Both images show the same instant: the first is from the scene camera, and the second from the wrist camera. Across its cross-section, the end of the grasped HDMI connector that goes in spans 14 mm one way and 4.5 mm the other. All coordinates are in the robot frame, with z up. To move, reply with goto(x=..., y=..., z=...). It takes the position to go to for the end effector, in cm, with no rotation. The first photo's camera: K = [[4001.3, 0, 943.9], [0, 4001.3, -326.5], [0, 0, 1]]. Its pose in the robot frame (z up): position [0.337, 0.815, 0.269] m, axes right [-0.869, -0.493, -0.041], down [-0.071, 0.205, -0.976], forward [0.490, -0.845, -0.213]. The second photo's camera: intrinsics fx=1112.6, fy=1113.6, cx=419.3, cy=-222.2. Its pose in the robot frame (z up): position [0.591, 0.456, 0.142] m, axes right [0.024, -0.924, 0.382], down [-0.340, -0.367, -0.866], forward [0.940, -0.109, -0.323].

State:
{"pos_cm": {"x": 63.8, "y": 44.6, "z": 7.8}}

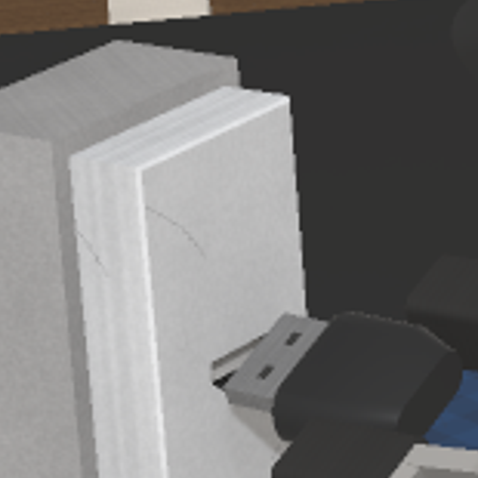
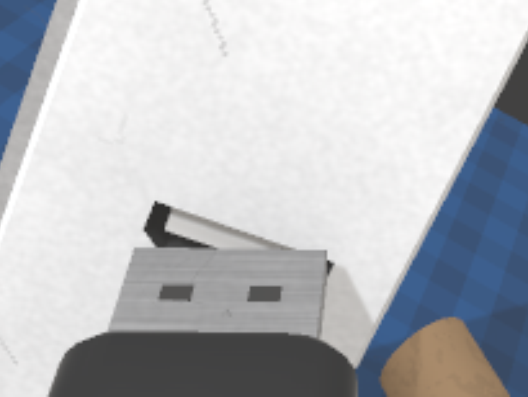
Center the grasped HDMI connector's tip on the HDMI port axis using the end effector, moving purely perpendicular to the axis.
goto(x=63.8, y=44.6, z=7.8)
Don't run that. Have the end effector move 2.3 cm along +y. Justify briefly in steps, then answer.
Now at {"x": 63.8, "y": 44.6, "z": 7.8}
Move by {"x": 0.0, "y": 2.3, "z": 0.0}
x: 63.8 + 0.0 = 63.8
y: 44.6 + 2.3 = 46.9
z: 7.8 + 0.0 = 7.8
=> goto(x=63.8, y=46.9, z=7.8)
